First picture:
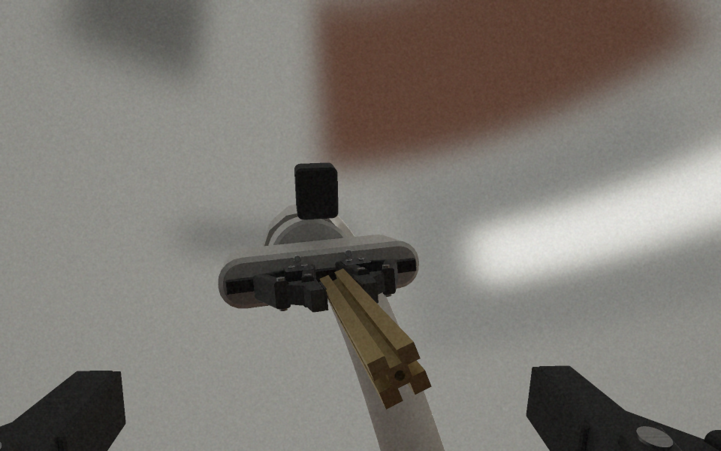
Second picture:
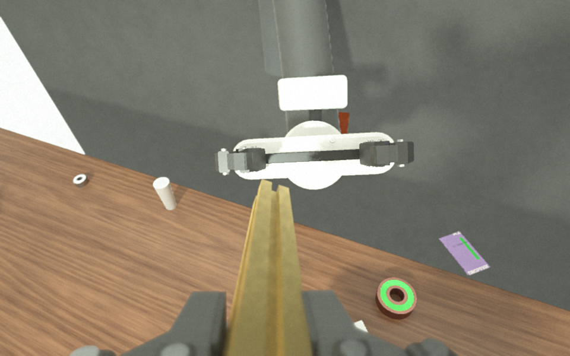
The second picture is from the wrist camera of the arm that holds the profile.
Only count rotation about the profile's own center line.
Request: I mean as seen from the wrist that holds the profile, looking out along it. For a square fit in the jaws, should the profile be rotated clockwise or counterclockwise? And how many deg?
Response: counterclockwise, 17.7°
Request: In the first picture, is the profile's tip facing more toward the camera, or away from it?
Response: toward
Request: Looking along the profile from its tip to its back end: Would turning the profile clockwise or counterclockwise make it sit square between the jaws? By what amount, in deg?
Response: clockwise, 17.7°
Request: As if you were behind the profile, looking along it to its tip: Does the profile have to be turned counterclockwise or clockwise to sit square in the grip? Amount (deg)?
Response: counterclockwise, 17.7°
